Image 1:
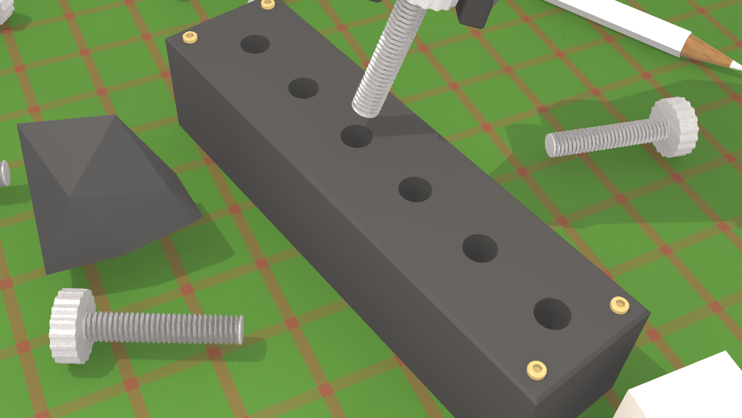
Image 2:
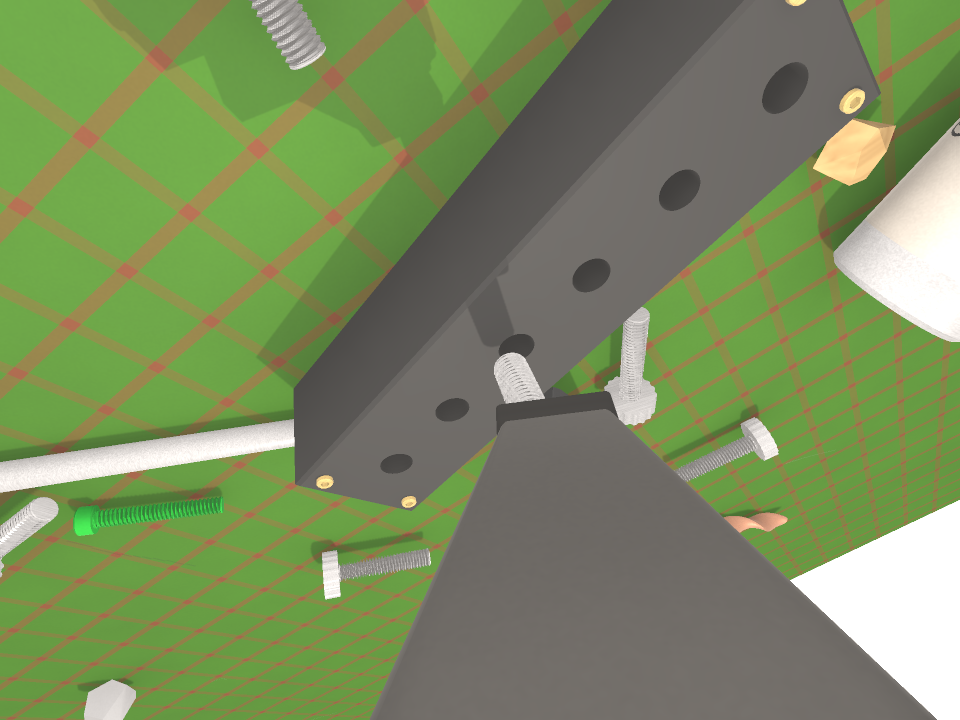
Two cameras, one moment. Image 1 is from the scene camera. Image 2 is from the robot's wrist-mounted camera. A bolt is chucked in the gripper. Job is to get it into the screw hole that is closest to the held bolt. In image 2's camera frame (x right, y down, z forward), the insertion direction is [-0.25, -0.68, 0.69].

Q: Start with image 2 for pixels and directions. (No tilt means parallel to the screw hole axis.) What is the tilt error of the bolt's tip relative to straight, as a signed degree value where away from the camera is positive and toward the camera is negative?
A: +17°
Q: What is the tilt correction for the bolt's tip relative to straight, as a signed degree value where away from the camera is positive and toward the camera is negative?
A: -17°
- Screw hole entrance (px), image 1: [356, 136]
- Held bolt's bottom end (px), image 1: [364, 108]
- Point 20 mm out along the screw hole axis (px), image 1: [359, 79]
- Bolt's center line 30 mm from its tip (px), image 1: [405, 19]
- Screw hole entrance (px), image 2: [516, 348]
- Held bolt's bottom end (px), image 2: [510, 367]
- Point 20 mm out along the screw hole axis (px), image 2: [544, 411]
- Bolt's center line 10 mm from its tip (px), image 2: [520, 390]
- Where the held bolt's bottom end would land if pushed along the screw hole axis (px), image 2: [501, 346]
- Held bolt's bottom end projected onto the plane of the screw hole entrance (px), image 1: [363, 127]
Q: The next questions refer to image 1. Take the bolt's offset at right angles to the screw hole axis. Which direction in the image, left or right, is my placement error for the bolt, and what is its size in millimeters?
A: Right, 1.8 mm
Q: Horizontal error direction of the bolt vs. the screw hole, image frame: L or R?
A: R
